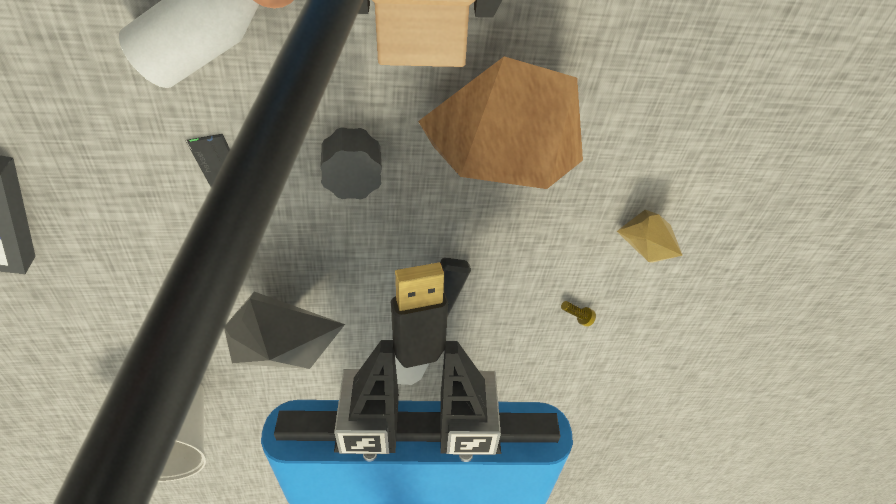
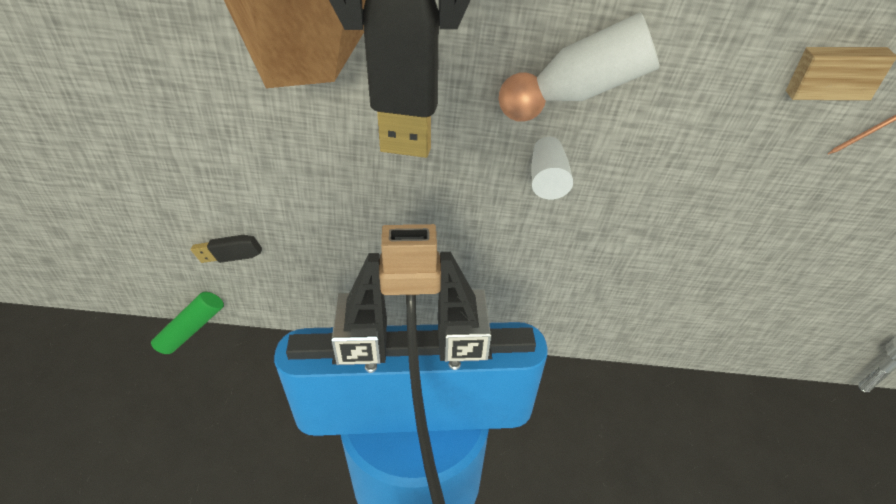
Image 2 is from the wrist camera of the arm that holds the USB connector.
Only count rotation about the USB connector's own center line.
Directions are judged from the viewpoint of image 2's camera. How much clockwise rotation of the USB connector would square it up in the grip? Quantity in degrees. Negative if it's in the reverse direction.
-15
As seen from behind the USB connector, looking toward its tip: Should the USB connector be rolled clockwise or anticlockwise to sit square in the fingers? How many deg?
anticlockwise, 15°
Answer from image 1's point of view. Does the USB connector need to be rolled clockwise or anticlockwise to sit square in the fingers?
clockwise
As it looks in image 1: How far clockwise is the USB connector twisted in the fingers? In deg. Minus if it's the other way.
-15
